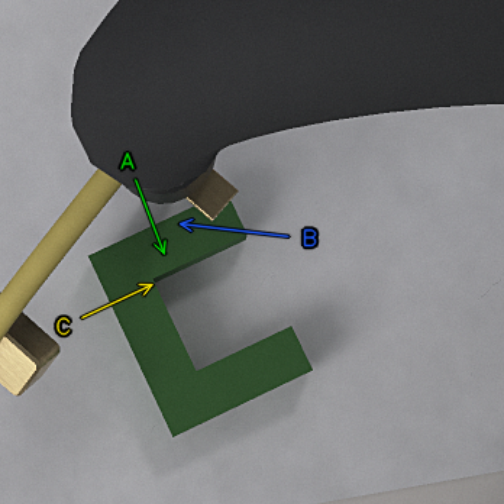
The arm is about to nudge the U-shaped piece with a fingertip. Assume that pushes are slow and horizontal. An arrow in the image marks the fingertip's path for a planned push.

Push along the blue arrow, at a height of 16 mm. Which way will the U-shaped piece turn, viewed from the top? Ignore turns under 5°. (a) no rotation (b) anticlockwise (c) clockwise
b

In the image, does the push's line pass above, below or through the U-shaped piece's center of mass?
Above it

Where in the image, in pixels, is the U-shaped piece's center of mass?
[188, 319]

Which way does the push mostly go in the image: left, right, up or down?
left

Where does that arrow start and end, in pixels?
From [288, 236] to [180, 223]
